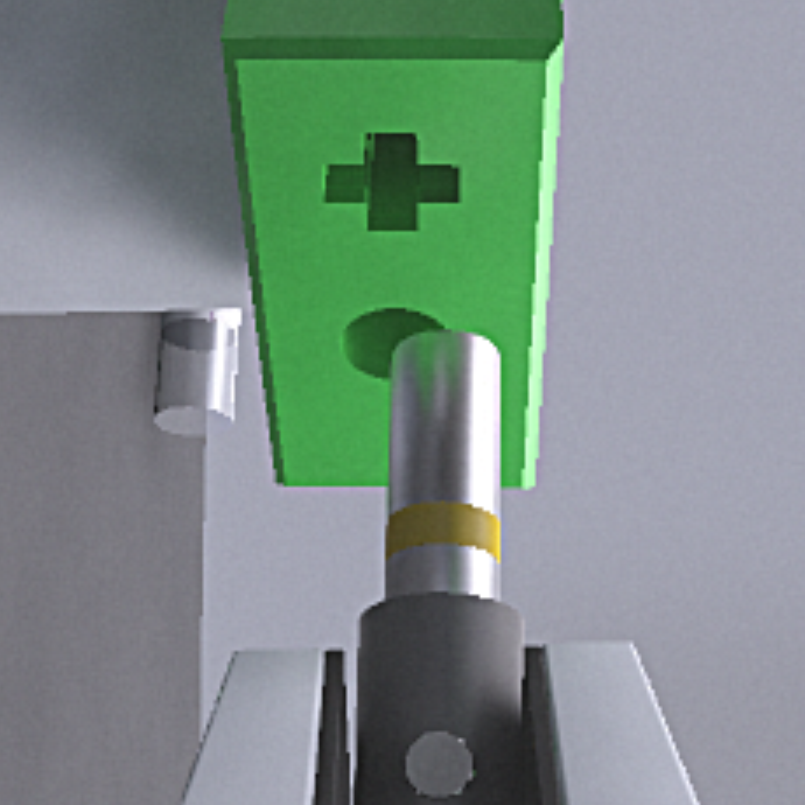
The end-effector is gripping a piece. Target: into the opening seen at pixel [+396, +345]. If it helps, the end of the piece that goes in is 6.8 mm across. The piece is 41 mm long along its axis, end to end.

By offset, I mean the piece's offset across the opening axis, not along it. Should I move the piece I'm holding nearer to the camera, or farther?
I should move it farther.
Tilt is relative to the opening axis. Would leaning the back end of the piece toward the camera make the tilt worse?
No
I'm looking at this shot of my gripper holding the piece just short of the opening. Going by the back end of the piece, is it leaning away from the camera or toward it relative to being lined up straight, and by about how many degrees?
Away from the camera, 11°
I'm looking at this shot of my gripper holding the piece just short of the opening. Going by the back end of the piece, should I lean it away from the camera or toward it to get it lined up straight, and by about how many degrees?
Toward the camera, 11°
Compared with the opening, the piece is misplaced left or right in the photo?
Right
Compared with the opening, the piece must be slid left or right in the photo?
Left
